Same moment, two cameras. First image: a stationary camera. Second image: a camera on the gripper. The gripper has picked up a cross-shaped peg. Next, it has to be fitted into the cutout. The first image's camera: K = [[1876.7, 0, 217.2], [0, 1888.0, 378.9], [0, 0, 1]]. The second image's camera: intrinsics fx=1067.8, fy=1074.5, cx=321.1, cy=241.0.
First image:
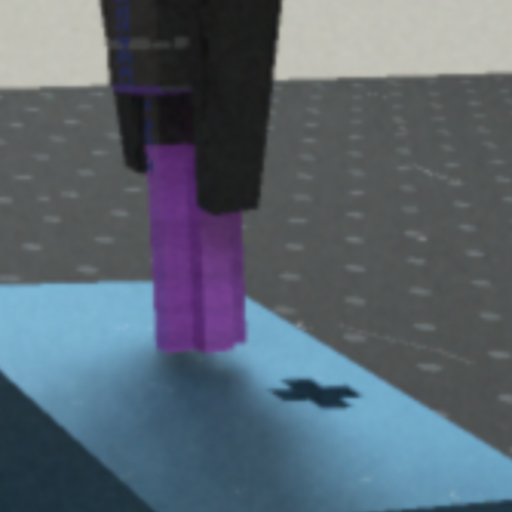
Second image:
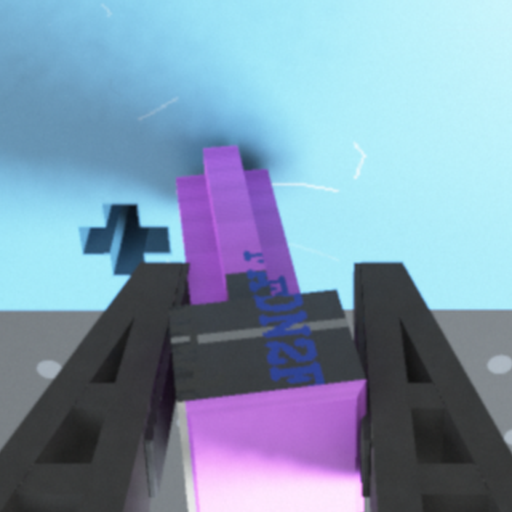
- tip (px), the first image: x=201, y=345
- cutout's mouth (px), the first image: x=316, y=392
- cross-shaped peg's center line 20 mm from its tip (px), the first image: x=194, y=191
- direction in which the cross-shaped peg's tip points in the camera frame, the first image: [0.04, 0.98, 0.18]
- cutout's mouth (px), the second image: x=124, y=241
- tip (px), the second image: x=222, y=187
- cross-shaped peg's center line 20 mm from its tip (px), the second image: x=241, y=281
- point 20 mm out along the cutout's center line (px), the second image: x=99, y=348
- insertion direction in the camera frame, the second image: [0.00, -0.61, 0.79]
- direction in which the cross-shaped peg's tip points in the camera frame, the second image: [-0.17, -0.54, 0.82]
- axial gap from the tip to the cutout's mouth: 2.4 mm
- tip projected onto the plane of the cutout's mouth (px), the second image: x=224, y=176
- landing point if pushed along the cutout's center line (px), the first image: x=199, y=363
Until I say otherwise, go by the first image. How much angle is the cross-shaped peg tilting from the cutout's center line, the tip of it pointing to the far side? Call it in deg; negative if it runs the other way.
-7
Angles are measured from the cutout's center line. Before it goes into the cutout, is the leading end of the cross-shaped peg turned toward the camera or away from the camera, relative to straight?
toward
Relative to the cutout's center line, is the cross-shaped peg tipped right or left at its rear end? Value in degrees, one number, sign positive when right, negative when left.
-8
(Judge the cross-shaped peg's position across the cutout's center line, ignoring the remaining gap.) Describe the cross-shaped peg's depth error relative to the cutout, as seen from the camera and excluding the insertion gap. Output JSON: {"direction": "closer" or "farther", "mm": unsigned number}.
{"direction": "farther", "mm": 6.9}
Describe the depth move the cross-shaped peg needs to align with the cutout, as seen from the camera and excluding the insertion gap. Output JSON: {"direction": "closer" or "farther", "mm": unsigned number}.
{"direction": "closer", "mm": 6.9}
